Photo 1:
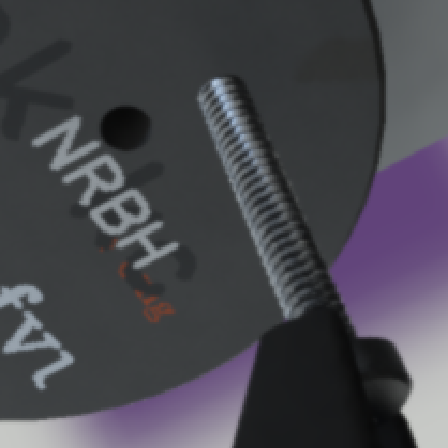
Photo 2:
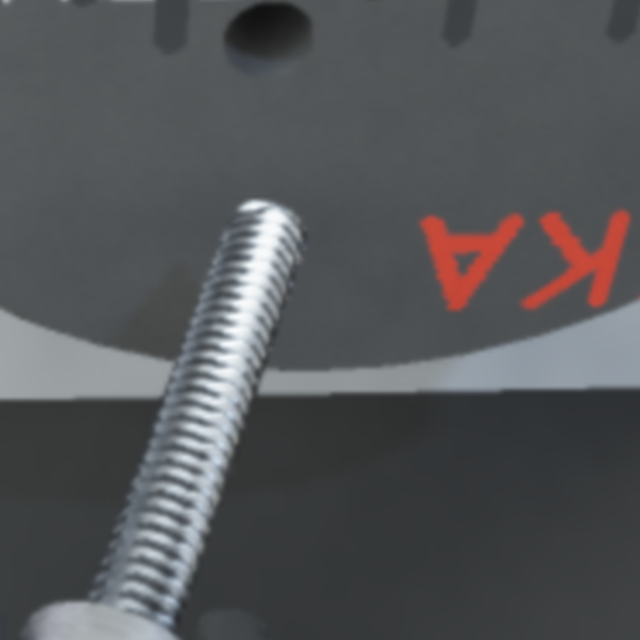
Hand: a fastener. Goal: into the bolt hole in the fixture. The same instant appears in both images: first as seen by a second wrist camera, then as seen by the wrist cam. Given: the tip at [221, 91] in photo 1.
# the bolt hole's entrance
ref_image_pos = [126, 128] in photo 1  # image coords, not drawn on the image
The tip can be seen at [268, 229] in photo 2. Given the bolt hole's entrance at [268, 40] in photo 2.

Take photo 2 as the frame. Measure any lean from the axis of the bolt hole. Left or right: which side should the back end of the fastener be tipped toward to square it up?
Right

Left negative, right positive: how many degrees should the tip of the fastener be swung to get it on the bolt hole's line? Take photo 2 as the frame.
-19.8°

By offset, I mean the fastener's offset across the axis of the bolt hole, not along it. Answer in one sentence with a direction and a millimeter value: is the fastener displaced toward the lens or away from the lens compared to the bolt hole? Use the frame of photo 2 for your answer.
It is displaced 13.2 mm away from the lens.

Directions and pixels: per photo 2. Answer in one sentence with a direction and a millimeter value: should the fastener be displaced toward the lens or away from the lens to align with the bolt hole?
It should be displaced 13.2 mm toward the lens.
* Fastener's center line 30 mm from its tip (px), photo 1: [307, 294]
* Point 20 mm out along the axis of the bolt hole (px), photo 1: [126, 221]
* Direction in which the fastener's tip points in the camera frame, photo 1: [-0.31, -0.71, 0.63]
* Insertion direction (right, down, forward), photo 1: [-0.11, -0.52, 0.85]
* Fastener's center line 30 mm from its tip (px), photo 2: [157, 541]
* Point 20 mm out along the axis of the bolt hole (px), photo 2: [307, 222]
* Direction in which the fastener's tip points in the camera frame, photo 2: [0.34, -0.67, 0.66]
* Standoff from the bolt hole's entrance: 4.8 mm
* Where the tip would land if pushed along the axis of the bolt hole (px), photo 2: [260, 188]
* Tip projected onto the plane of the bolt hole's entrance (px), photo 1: [218, 73]

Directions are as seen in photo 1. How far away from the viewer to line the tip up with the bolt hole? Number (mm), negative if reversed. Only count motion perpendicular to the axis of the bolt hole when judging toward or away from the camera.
+6.6

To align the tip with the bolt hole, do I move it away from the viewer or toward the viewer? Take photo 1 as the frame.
Away

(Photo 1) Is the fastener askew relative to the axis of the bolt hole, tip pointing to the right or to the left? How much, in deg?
Left, 11.3 degrees

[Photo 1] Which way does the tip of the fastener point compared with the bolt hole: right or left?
Left
